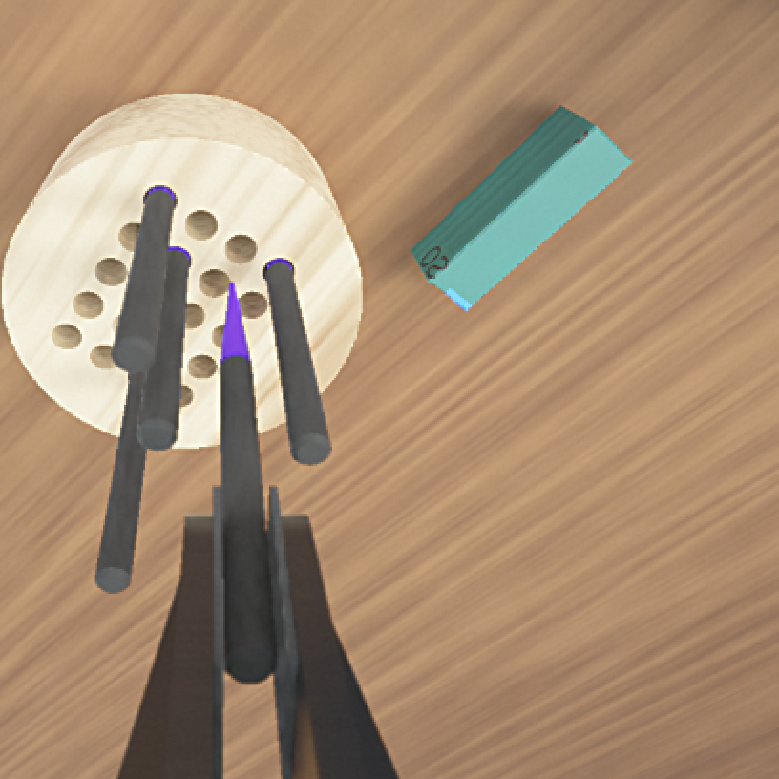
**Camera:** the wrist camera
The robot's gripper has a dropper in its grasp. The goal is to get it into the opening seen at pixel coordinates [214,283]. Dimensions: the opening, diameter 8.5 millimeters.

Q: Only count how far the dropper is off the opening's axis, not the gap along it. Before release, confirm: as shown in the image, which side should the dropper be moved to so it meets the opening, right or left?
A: Left
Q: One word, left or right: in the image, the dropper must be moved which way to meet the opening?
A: left
